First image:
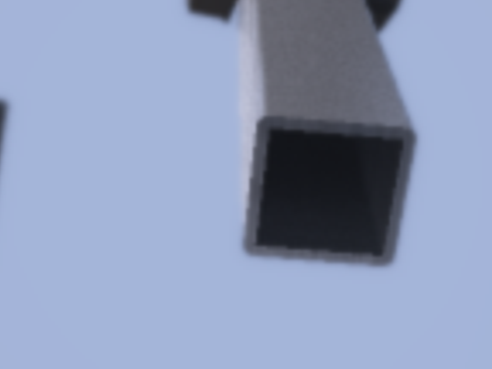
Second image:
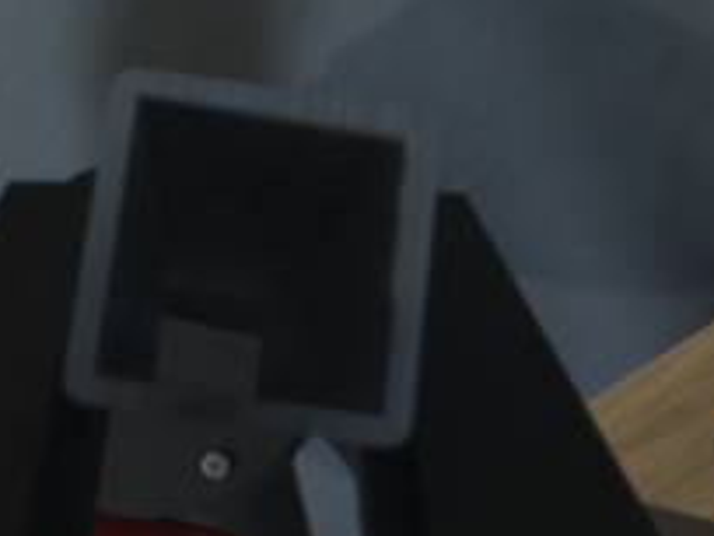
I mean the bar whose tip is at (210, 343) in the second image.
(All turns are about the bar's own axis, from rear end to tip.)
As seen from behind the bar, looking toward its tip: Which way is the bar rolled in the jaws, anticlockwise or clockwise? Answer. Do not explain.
clockwise
